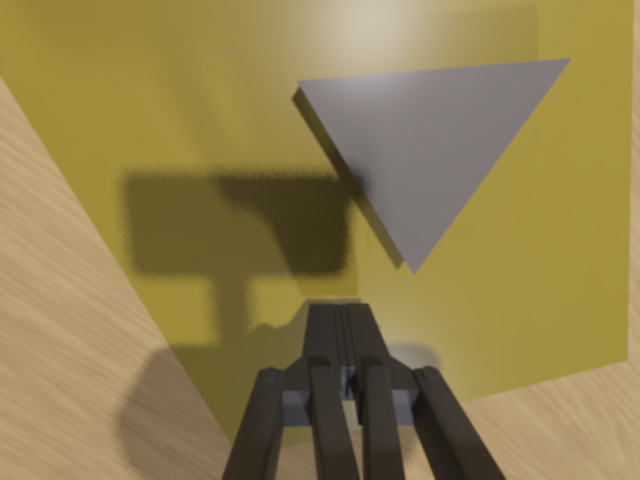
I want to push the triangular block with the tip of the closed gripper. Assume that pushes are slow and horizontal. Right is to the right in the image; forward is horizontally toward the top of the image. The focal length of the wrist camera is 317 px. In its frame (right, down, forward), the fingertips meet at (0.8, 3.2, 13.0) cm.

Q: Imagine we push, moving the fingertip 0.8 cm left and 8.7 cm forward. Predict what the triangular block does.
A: It slides, and turns clockwise by about 20° (seen from above).
